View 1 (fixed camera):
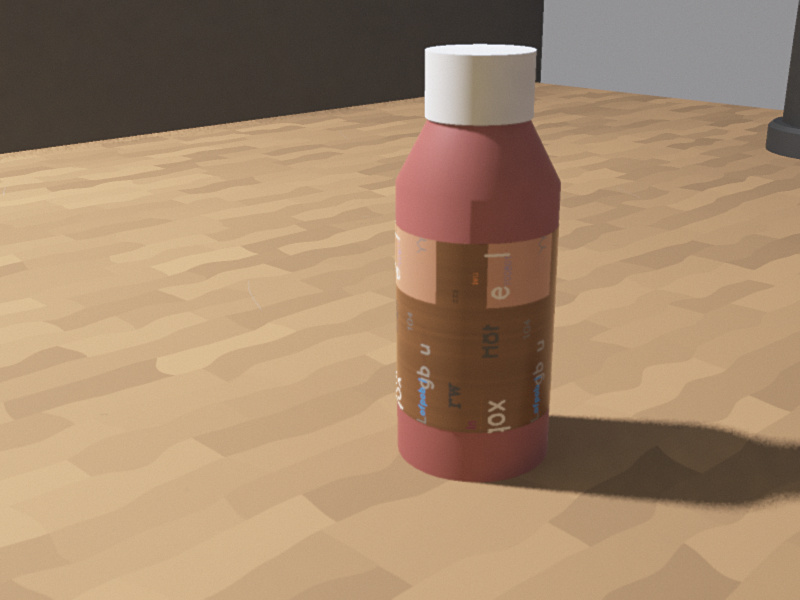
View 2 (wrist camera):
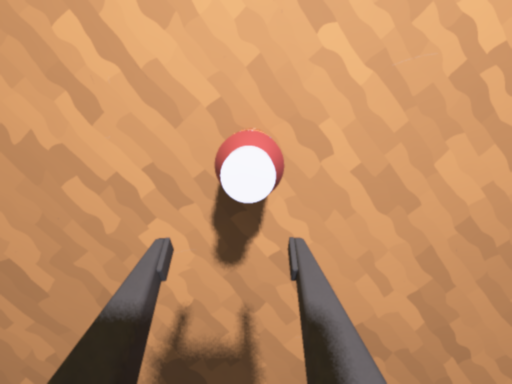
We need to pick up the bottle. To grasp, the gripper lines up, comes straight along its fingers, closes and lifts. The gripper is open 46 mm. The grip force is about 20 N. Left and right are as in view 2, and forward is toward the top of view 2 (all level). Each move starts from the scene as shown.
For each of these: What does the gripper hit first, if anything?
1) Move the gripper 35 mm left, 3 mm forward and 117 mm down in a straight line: The bottle
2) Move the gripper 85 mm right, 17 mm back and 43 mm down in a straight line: Nothing
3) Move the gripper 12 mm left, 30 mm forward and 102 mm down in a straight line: The bottle
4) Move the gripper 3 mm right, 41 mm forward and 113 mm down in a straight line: The bottle
